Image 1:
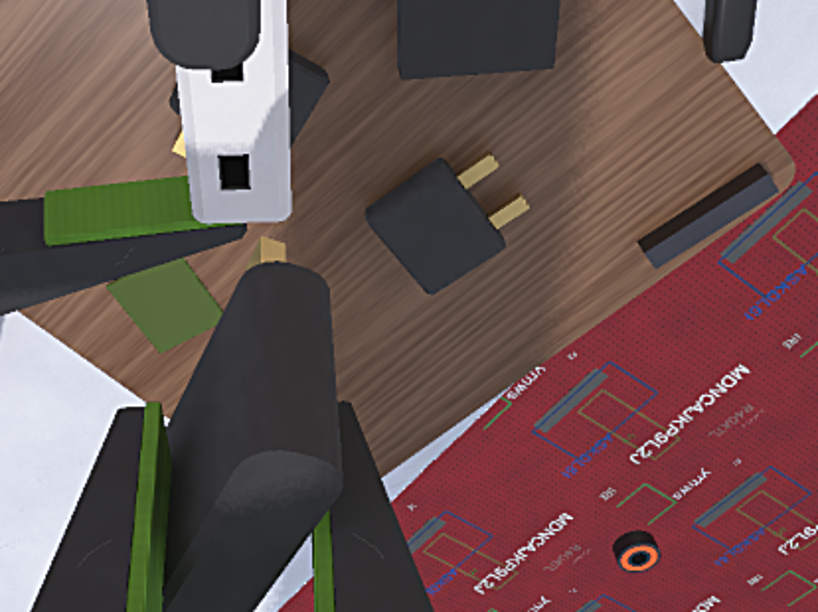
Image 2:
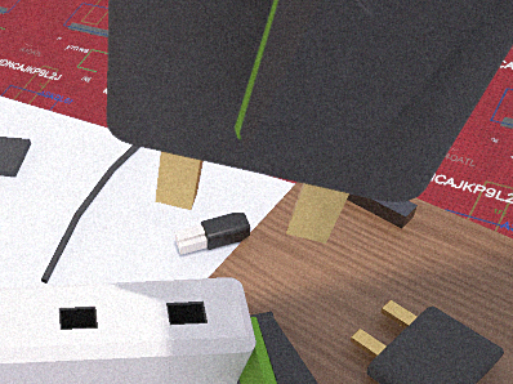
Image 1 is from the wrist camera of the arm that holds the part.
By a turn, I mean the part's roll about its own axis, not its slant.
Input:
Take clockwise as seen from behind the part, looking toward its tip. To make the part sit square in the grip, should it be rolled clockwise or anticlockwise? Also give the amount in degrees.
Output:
Anticlockwise, 24°
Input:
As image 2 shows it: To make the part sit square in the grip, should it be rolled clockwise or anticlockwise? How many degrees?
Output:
Anticlockwise, 24°
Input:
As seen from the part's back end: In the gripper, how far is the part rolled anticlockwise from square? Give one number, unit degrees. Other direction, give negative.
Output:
-24
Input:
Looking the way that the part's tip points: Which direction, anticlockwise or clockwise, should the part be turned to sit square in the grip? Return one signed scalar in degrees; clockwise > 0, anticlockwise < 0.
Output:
-24
